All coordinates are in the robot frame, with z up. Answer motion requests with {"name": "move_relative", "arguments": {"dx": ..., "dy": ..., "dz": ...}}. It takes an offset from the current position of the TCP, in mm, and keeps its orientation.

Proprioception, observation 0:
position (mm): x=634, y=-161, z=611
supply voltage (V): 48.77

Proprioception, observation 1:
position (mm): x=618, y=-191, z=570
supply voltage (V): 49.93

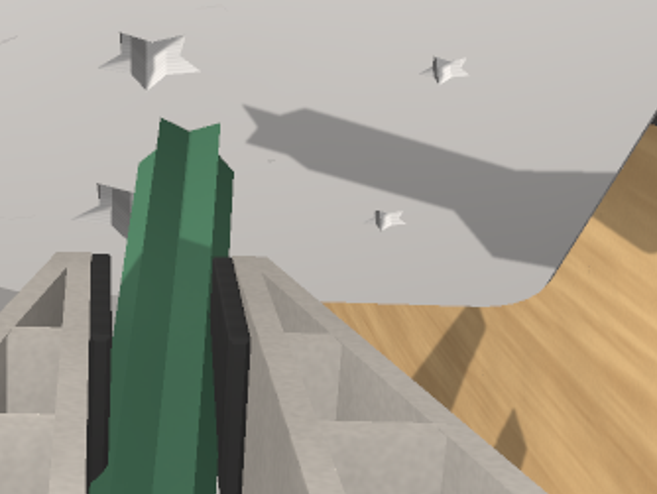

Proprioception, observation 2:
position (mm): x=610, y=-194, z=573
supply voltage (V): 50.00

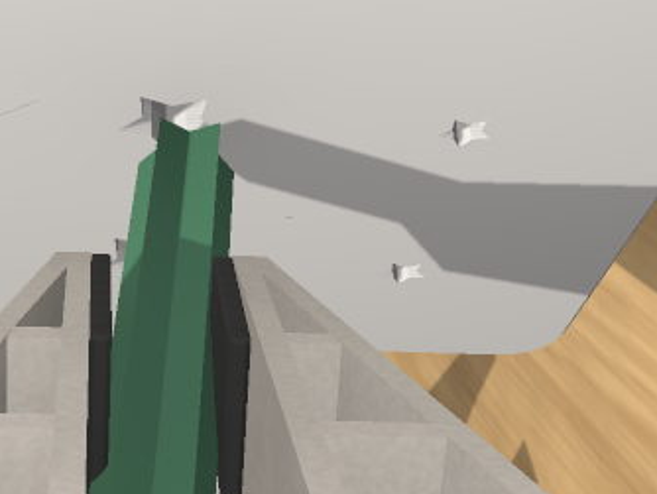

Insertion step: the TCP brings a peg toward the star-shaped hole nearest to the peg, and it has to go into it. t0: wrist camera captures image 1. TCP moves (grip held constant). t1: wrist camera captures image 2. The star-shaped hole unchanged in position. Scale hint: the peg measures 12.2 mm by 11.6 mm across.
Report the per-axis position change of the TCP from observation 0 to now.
x=-24, y=-33, z=-38
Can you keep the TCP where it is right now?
{"name": "move_relative", "arguments": {"dx": 0, "dy": 0, "dz": 0}}
